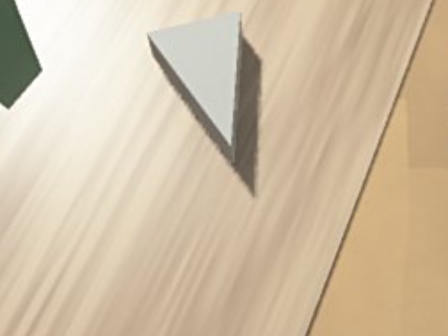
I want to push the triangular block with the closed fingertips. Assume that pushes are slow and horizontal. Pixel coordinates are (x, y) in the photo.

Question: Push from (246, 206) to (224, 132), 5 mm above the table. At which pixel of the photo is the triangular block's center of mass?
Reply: (207, 72)

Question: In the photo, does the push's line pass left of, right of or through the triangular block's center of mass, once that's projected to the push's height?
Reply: Through it

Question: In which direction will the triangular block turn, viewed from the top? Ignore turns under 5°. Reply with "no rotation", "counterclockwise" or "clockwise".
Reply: no rotation
